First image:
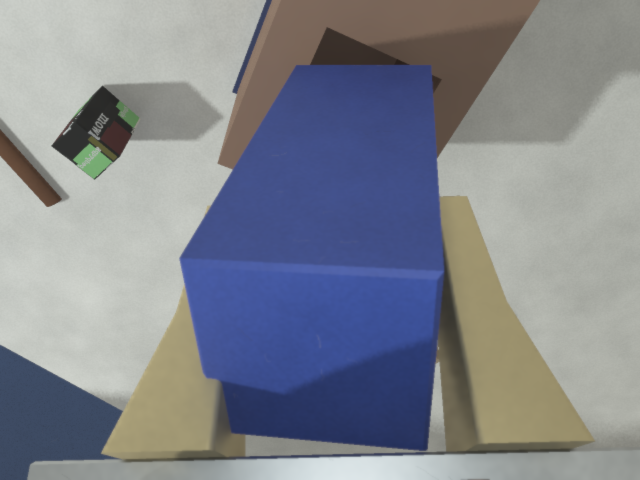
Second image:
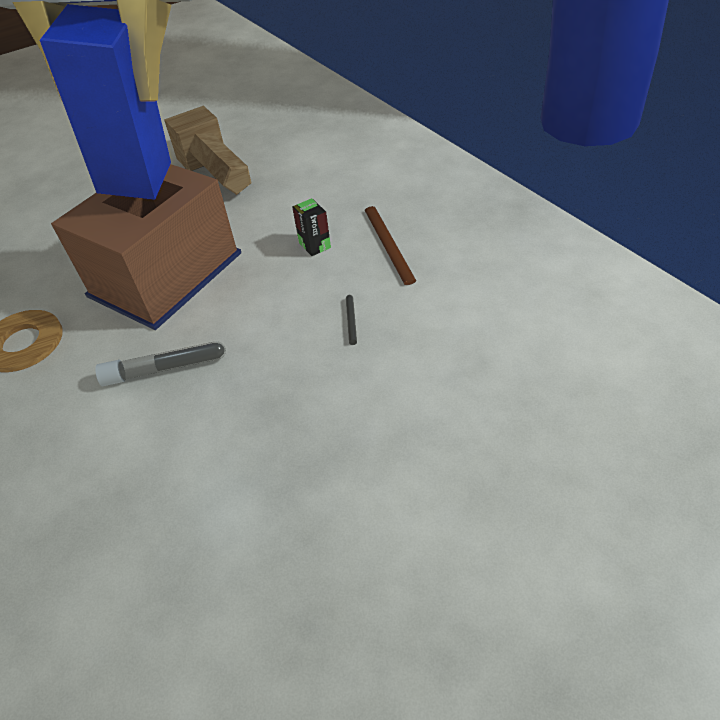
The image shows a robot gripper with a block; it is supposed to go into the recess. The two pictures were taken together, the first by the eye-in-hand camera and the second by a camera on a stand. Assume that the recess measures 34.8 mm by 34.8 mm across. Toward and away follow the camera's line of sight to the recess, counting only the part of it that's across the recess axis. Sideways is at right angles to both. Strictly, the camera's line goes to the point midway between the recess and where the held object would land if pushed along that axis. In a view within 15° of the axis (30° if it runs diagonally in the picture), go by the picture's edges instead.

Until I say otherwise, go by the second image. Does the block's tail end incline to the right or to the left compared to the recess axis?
Right
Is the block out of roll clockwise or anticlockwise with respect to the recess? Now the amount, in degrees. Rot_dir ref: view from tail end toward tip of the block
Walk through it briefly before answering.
Across its tip, its midline runs from (108, 175) to (162, 181)
Matched to the recess, that would run from (114, 168) to (155, 189)
So it's rolled about 27° anticlockwise
Answer: Anticlockwise, 27 degrees
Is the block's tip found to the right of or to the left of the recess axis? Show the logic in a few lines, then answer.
Tip at (135, 178), recess at (143, 194)
Gap along the axis ≈ 11.2 mm
Pushed straight in, it lands at (141, 194)
Its miss has a component of 1.4 px to the left
Scale that way ≈ 1.7 px/mm
Offset = 1.4 / 1.7 = 0.8 mm
Answer: Left
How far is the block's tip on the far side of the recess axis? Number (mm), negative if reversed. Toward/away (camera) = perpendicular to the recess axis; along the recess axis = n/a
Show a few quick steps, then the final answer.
The second image: tip at (135, 178), recess at (143, 194)
The first image: tip at (362, 127), recess at (357, 108)
Let g be the gap along the axis, d the offset away from the second image's camera, and s the offset to the right in the second image
s ≈ -0.8 mm
In the second image it looks 10.0 mm out along the axis: 0.86 g + 0.5 d = 10.0
In the first image it looks 5.0 mm out along the axis: 0.43 g + 0.82 d + 0.38 s = 5.0
Solving: g = 11.3 mm, d = 0.5 mm
Answer: 0.5
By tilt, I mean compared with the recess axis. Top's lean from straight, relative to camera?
8° toward the camera.
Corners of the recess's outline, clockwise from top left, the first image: (326, 26), (442, 79), (382, 178), (277, 136)
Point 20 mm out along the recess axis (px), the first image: (360, 142)
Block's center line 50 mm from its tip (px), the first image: (342, 222)
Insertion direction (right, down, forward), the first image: [0.00, -0.61, 0.79]
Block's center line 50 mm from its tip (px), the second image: (111, 100)
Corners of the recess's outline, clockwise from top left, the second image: (101, 202), (143, 173), (183, 187), (142, 218)
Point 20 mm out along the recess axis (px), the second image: (131, 165)
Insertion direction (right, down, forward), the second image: [0.07, 0.65, 0.75]
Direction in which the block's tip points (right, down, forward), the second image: [-0.06, 0.57, 0.82]
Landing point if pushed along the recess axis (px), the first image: (360, 109)
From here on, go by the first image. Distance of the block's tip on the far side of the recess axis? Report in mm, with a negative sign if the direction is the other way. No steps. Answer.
0.3
